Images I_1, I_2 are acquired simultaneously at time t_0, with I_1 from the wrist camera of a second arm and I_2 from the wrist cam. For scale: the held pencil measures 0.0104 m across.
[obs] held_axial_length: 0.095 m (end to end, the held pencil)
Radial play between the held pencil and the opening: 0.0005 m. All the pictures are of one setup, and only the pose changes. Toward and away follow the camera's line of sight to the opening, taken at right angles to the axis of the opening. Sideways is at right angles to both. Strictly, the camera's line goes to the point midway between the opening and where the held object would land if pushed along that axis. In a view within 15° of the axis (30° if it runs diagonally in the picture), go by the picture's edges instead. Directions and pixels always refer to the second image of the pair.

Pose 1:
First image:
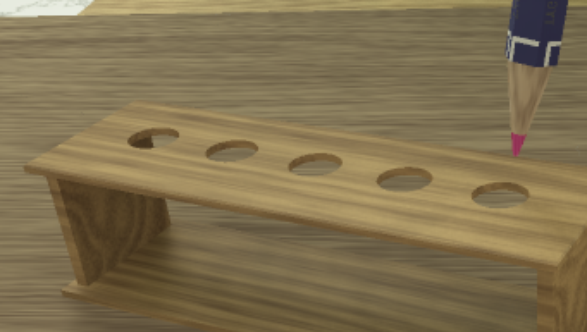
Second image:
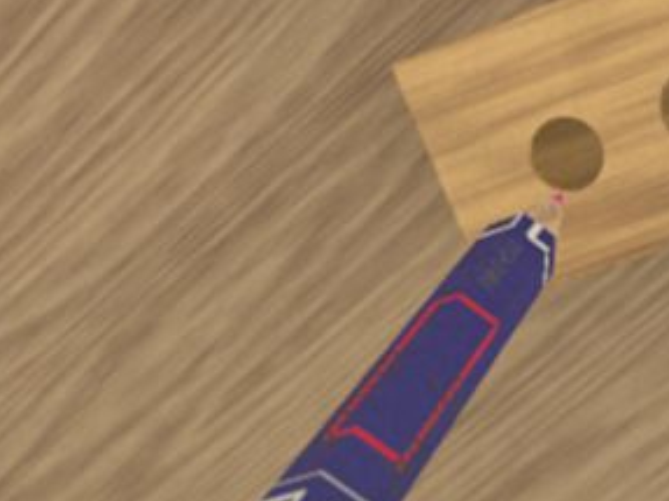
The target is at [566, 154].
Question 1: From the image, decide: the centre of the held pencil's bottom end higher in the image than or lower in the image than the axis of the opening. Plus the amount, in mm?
Lower, 5 mm

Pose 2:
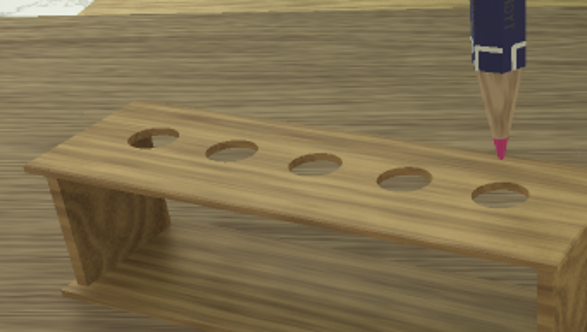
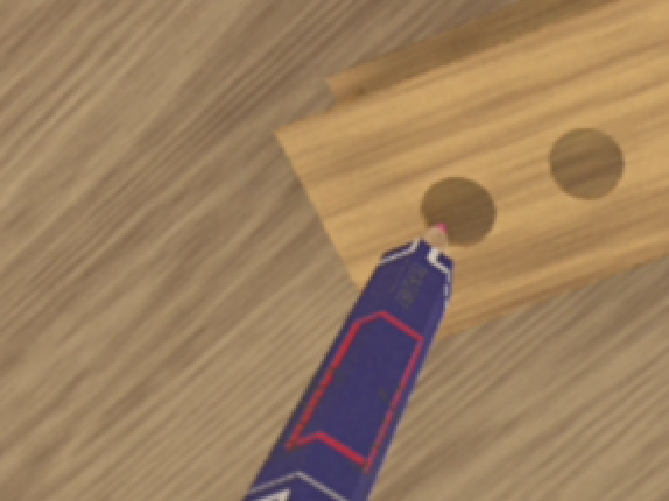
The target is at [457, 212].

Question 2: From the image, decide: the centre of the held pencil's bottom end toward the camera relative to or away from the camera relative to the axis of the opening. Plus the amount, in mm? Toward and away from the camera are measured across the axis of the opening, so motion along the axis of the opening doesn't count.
0 mm

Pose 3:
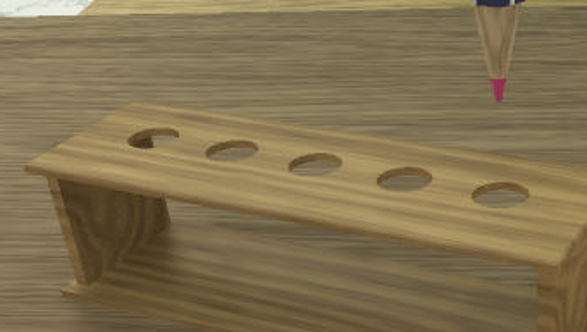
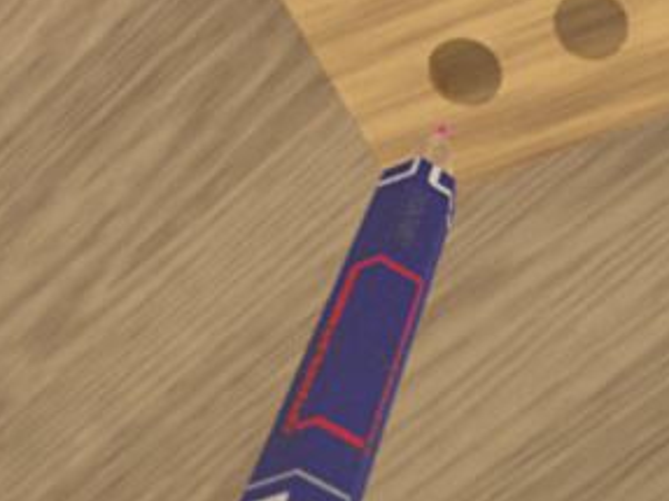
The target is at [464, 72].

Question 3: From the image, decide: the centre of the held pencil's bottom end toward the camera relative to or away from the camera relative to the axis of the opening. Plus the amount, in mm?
0 mm

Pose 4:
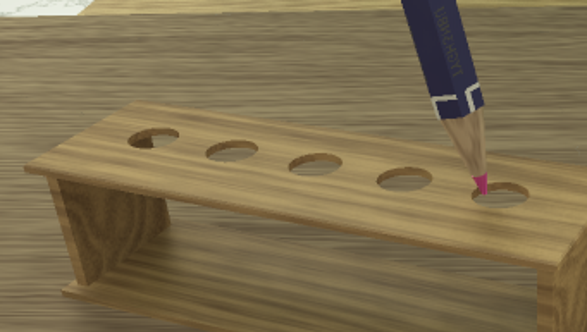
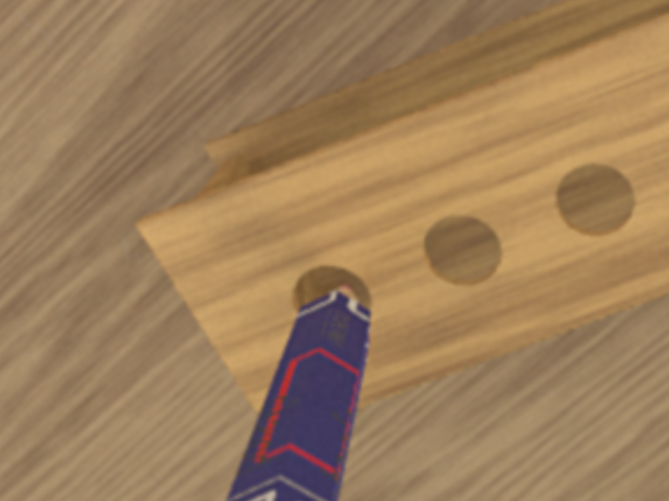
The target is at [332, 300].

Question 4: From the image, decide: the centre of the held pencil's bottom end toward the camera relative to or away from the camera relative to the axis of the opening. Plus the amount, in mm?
Toward, 3 mm

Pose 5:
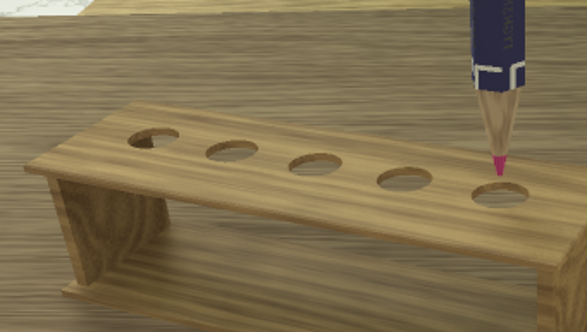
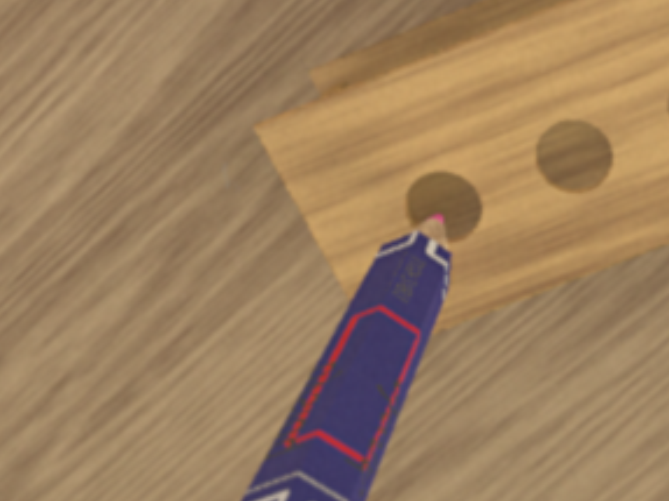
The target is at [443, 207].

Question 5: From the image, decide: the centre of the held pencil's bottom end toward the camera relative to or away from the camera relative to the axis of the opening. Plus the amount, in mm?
0 mm

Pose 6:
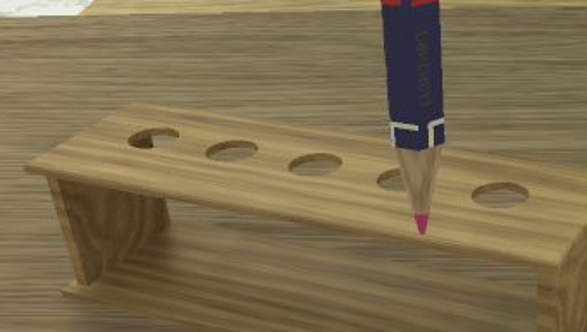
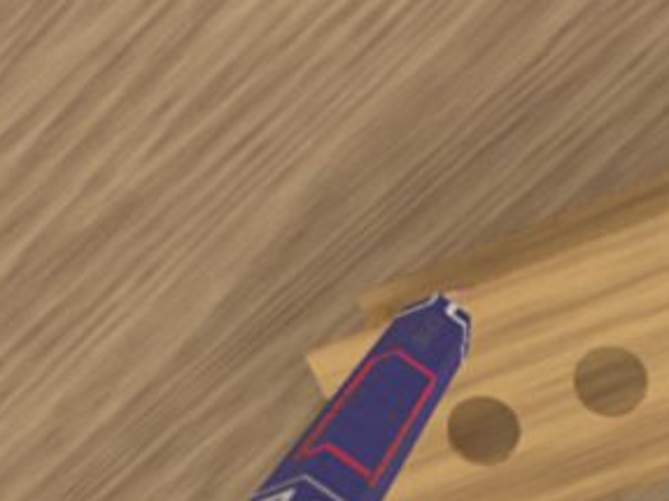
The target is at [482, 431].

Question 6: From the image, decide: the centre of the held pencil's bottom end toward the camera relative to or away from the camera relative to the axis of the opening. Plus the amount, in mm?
Toward, 19 mm
